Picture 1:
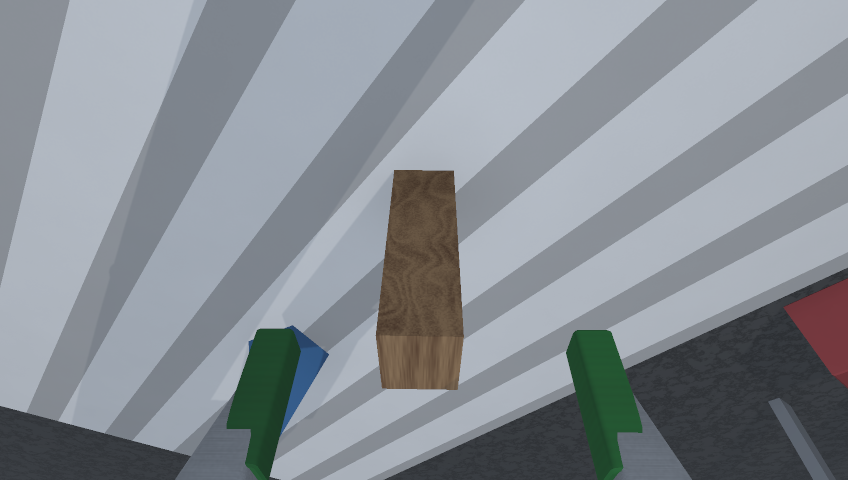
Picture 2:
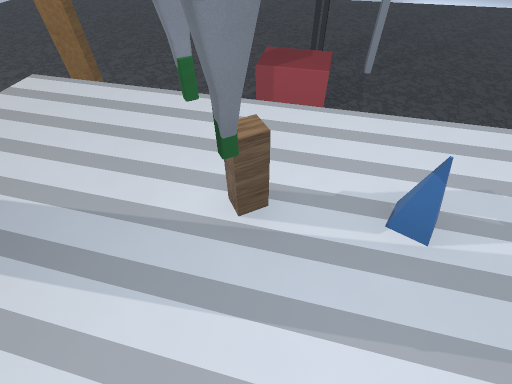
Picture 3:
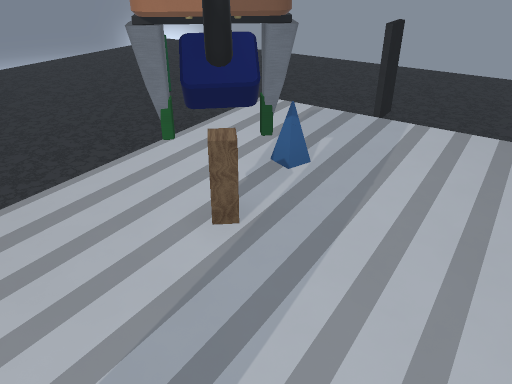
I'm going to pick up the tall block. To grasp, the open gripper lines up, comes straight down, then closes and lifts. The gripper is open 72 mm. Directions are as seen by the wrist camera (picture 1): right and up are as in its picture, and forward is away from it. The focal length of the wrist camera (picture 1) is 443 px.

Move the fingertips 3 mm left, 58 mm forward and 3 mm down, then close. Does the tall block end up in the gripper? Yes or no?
Yes

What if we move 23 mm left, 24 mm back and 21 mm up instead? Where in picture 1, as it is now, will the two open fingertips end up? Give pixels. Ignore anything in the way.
(158, 267) and (498, 268)

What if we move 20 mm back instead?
(272, 360) and (598, 362)

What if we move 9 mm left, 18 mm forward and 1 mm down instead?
(286, 328) and (521, 330)

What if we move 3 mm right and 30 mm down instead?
(309, 453) and (580, 455)

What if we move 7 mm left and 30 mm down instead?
(272, 451) and (543, 453)

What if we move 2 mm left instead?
(288, 340) and (559, 341)

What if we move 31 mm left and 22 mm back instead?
(125, 363) and (456, 365)

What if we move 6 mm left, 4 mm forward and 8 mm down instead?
(281, 365) and (543, 367)
